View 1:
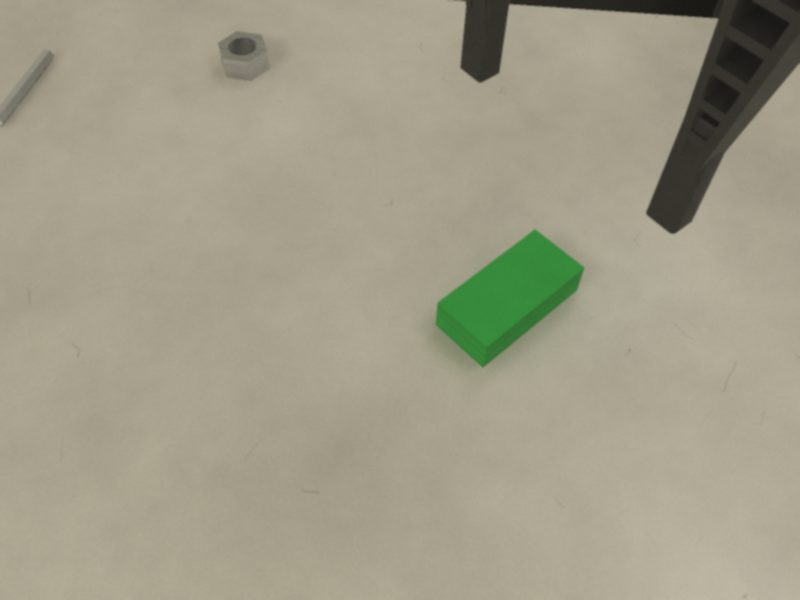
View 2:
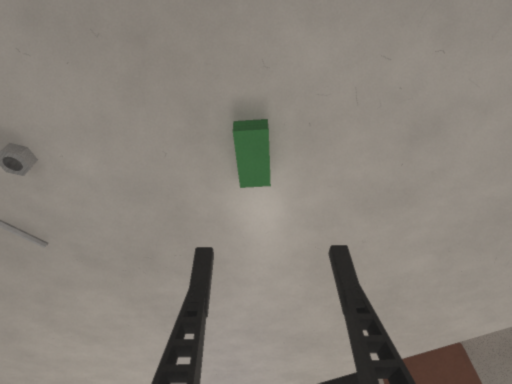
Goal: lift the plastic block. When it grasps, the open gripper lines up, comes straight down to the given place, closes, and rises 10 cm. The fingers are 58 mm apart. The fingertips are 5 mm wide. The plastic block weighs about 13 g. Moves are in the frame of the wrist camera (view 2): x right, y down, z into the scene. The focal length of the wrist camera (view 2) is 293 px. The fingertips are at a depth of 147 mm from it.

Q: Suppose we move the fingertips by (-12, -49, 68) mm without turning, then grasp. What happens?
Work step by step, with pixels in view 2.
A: Open fingertips: (210, 166) and (289, 165)
Their height above the table: 4 mm
Way in: clear.
The fingers overlap it by 10 mm from their tips.
Width at the pads: 22 mm
Once gripped, the pads press on it head-on.
Weight: about 13 g
Center of mass: (253, 155), 11 mm horizontally from the middle of where it's gripped
The pads can hold that.
Answer: It's held firmly, and lifts cleanly.
